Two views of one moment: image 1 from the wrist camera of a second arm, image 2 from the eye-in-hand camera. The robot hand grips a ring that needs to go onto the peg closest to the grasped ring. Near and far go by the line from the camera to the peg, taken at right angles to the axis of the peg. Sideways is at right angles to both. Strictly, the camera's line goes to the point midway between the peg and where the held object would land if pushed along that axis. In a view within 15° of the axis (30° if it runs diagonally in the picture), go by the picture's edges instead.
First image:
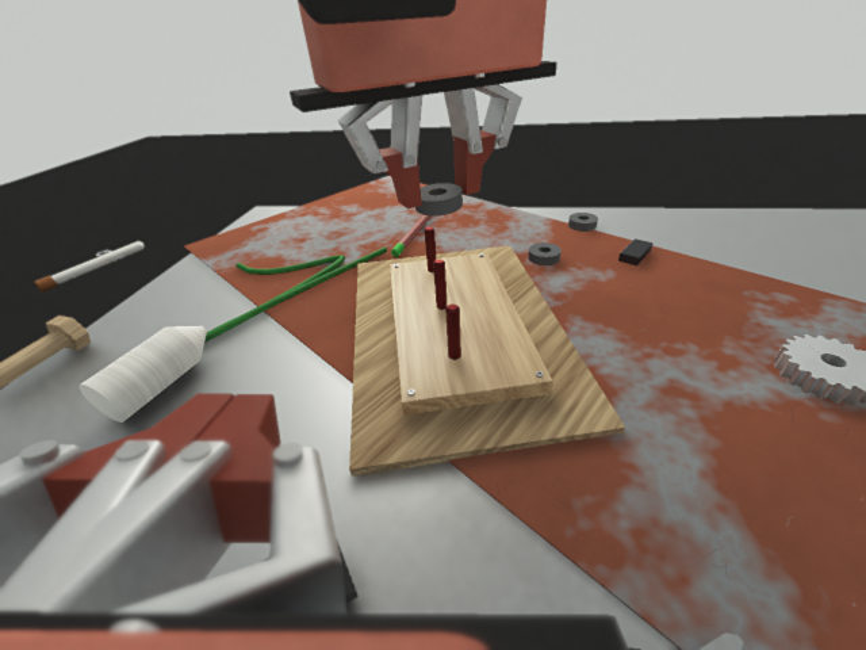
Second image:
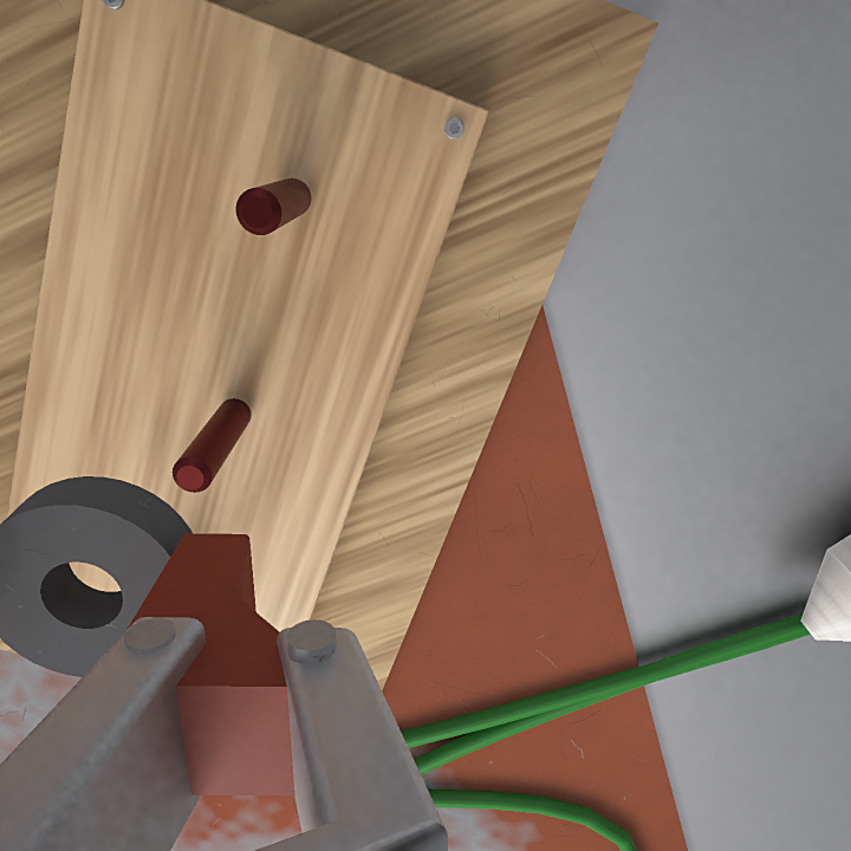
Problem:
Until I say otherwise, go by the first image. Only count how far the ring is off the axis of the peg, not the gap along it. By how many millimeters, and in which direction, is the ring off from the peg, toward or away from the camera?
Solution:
4.3 mm toward the camera

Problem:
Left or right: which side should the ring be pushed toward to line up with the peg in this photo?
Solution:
left

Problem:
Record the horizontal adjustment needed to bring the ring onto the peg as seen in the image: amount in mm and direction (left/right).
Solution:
2.0 mm left

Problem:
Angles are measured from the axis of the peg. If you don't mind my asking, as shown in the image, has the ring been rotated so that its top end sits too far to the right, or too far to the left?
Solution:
Its top end sits 2° too far to the left.

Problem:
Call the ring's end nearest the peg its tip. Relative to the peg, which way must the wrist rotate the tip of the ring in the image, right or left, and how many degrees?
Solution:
Left, 2 degrees

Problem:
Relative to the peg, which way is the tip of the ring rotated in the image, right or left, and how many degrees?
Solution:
Right, 2 degrees
